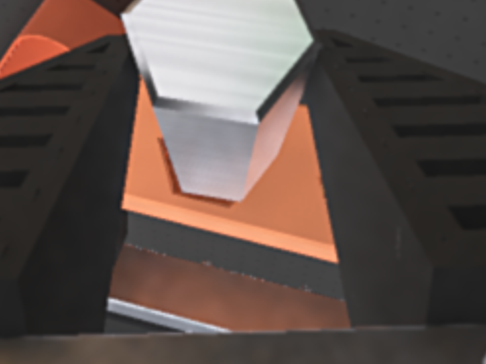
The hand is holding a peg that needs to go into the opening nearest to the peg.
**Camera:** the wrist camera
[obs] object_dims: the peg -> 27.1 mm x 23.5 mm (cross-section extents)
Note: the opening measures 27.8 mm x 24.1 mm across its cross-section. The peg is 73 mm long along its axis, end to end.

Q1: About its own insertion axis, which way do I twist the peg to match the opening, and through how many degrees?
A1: Clockwise, through 4 degrees.

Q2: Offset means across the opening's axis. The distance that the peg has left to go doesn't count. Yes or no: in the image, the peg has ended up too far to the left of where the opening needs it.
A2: No

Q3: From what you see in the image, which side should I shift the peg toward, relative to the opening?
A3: The left

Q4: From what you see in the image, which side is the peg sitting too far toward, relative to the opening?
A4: The right

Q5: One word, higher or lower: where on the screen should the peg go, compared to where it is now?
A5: higher

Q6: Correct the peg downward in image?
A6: No

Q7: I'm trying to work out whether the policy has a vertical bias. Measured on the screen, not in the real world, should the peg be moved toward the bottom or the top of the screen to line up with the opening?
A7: Top
